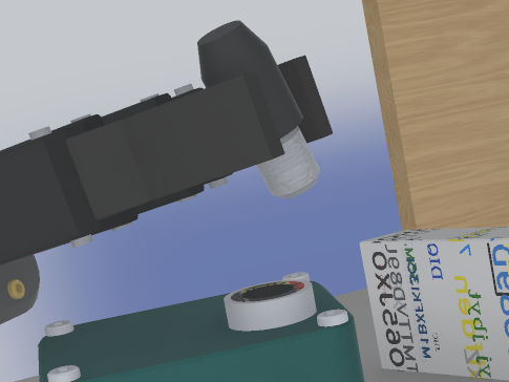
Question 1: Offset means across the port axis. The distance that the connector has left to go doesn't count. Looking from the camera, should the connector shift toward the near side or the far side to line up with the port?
Far side

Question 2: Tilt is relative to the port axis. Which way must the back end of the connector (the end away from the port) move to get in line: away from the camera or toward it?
Away from the camera

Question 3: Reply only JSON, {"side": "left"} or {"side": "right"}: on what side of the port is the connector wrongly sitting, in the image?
{"side": "right"}

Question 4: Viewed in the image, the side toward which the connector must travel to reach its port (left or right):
Left

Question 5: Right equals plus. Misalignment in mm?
11 mm

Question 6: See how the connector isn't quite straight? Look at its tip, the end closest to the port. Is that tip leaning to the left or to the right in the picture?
Right
